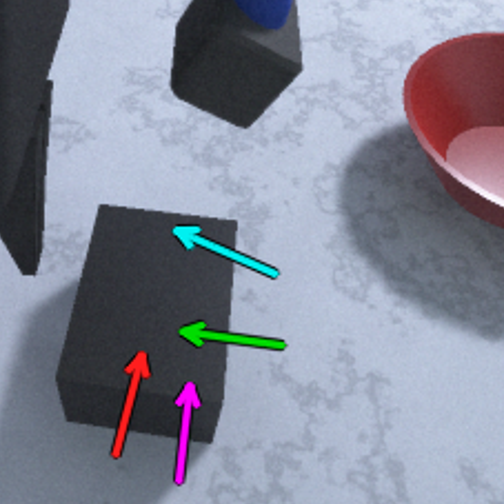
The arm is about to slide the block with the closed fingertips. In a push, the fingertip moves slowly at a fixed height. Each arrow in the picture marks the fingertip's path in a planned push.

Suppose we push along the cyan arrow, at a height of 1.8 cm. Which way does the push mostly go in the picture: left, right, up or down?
left

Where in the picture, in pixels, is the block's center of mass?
[153, 319]

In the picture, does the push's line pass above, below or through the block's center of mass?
Above it

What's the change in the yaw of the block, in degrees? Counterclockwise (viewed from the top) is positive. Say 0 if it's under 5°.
30
